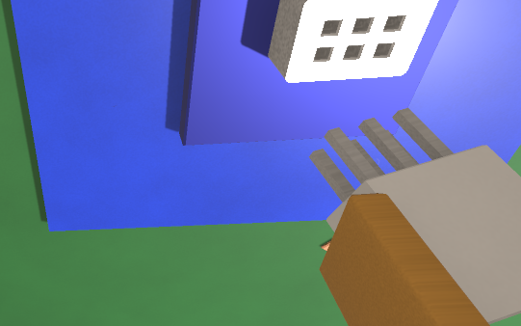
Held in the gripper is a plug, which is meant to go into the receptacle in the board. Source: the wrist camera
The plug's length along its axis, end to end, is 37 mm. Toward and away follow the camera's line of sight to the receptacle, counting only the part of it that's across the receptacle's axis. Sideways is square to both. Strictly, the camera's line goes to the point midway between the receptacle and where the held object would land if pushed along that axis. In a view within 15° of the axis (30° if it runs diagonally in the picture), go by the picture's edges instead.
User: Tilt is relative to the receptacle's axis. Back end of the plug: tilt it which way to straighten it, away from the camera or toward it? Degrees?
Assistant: Toward the camera, 22°

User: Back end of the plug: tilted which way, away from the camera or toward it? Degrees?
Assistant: Away from the camera, 22°

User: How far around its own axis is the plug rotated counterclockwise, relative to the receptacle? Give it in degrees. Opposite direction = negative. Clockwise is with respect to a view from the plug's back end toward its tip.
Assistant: 1

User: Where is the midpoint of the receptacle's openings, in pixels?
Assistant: (358, 39)

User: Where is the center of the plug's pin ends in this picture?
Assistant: (356, 133)

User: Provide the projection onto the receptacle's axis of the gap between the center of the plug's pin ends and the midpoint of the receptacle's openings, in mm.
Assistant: 34

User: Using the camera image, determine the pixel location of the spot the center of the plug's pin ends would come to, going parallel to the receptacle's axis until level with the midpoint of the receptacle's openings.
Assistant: (291, 55)

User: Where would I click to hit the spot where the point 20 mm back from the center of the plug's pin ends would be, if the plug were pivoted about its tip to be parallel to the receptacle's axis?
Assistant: (417, 205)
